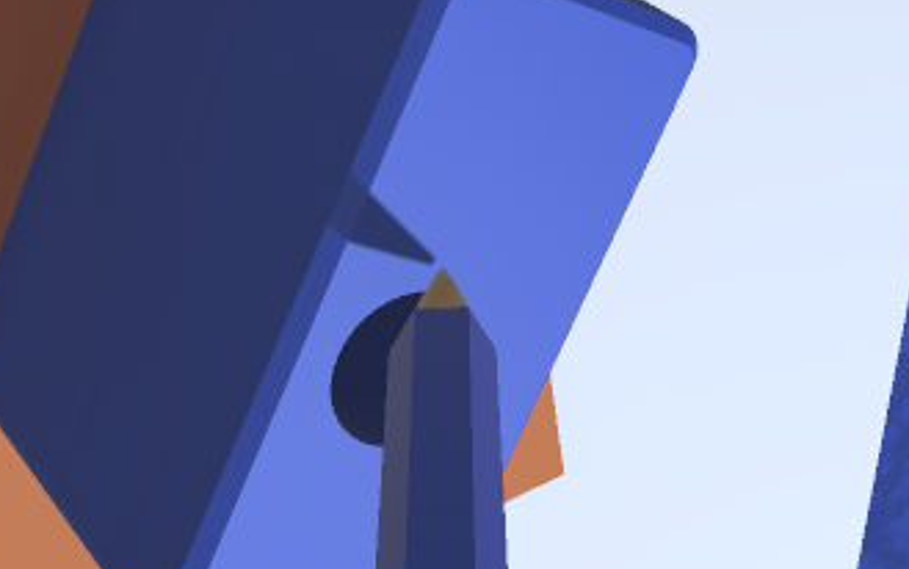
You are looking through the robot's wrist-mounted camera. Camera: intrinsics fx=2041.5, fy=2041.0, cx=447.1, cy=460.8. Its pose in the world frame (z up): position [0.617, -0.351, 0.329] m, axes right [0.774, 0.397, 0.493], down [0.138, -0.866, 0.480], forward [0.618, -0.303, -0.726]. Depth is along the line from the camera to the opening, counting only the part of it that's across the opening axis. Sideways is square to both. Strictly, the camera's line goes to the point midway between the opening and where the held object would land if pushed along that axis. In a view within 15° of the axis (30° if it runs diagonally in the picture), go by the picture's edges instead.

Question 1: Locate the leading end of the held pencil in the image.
(443, 273)

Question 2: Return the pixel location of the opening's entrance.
(408, 370)

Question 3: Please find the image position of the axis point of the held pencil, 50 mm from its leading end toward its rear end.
(441, 515)

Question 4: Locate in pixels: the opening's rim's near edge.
(356, 326)

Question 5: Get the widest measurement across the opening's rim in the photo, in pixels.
174 px

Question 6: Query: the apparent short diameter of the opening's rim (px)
131 px

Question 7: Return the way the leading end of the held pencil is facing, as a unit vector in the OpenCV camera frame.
[0.00, -0.45, 0.89]

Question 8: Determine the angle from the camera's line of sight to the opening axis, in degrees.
41 deg

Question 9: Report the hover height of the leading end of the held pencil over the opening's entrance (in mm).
1.4 mm

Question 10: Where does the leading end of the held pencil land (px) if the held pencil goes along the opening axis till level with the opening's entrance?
(436, 267)

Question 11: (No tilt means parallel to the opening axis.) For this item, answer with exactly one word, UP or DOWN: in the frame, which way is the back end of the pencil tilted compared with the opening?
DOWN

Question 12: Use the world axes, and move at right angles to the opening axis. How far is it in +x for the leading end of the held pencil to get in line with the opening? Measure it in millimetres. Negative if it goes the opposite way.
+2.1

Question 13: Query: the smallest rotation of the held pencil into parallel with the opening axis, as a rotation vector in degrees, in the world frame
[-7, 29, 0]

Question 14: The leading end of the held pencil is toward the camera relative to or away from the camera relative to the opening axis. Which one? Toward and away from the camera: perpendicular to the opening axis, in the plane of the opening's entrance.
Toward

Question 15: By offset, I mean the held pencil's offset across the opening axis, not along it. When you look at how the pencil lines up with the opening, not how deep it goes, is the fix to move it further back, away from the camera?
Yes

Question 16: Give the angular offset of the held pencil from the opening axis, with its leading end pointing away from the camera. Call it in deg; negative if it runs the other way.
+25

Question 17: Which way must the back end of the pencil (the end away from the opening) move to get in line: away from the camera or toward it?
Away from the camera

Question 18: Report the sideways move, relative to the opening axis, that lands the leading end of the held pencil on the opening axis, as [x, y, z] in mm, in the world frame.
[2.1, -11.1, 0.0]
